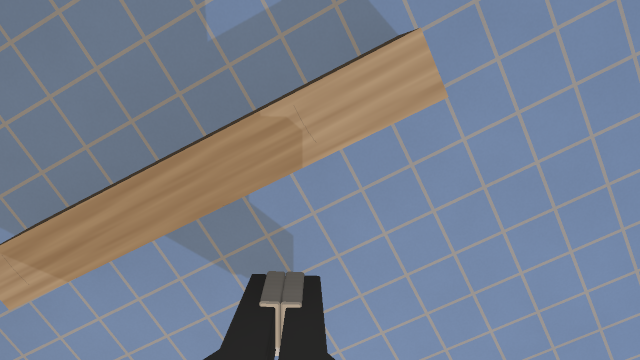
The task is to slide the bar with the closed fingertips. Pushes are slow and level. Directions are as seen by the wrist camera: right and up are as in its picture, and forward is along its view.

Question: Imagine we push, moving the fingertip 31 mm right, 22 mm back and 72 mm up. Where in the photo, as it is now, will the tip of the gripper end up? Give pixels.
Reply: [391, 59]

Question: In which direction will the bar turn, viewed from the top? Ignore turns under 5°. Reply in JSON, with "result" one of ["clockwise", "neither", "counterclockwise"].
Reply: {"result": "counterclockwise"}
